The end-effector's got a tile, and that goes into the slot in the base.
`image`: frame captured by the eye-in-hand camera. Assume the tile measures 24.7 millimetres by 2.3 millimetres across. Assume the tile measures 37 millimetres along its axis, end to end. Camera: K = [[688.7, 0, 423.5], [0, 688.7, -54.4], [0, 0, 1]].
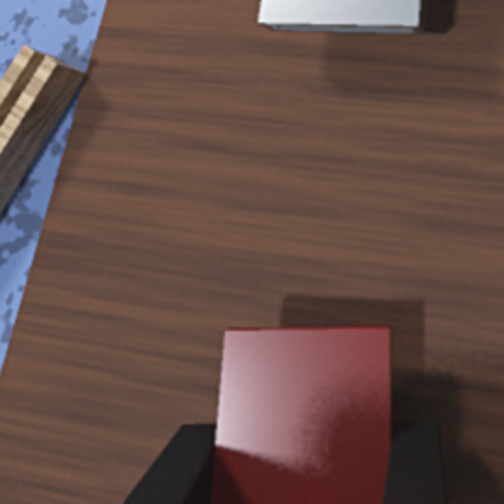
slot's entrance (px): (341,28)
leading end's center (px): (308,327)
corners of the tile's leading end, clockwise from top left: (225,329), (230,327), (391,325), (389,327)
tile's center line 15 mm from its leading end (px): (303,447)
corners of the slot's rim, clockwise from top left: (269,25), (411,27), (414,32), (276,29)
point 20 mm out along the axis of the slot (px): (327,147)
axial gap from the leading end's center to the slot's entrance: 46.1 mm
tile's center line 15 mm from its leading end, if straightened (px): (294,446)
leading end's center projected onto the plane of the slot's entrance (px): (343,29)
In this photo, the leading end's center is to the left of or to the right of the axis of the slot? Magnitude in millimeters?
0.4 mm right
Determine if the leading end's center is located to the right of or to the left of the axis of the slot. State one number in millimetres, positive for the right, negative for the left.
0.4
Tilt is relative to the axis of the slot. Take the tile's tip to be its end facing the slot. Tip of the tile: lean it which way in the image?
Right
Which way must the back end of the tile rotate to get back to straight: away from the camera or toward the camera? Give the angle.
Away from the camera, 2°
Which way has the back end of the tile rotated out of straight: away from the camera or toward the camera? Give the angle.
Toward the camera, 2°
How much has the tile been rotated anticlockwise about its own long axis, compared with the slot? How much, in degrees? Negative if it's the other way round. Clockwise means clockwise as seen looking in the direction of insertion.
-8
